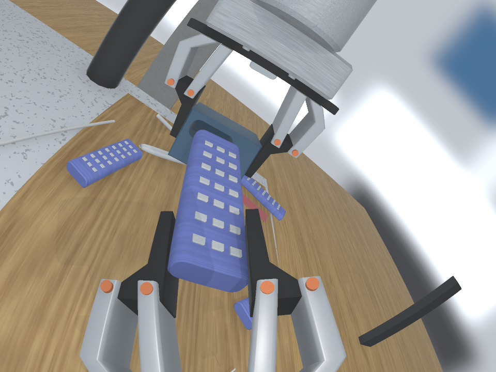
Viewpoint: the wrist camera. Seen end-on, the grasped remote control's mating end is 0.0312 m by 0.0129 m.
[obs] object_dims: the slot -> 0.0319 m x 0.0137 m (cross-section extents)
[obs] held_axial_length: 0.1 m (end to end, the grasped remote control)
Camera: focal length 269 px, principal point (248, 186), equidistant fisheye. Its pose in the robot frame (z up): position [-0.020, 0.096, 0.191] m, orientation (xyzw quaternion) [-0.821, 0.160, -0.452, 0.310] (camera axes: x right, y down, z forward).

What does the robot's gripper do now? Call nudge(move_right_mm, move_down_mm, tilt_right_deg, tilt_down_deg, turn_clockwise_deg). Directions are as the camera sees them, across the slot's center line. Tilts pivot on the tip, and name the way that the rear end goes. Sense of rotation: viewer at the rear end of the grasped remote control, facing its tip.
nudge(-4.1, -2.9, 0, -15, 1)
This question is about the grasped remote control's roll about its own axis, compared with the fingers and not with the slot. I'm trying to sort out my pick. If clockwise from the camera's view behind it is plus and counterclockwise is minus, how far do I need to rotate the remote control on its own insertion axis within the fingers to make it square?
-31°
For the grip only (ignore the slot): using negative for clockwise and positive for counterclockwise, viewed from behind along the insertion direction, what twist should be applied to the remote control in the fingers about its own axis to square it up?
31°
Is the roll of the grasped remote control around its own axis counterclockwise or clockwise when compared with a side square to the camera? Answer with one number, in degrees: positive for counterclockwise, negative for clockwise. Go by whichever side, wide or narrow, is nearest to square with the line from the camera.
-24
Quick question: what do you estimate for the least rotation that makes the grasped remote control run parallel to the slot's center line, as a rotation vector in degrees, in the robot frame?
[-9, 7, -9]
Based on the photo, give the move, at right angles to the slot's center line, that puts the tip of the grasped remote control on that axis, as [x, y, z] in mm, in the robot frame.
[-3.4, 3.6, -0.4]
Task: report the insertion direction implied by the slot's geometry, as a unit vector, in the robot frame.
[0.73, 0.66, -0.16]
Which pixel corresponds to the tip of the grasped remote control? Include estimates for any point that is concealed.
(216, 144)
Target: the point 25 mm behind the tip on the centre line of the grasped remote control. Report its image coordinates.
(214, 165)
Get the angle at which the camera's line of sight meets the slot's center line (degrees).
13
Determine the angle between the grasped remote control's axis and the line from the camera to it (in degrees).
29
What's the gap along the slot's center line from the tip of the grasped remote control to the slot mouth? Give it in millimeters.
Hard to tell from nearly end-on: about 4 to 24 mm. A side view would help.
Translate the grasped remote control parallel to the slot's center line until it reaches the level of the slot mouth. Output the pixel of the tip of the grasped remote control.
(216, 140)
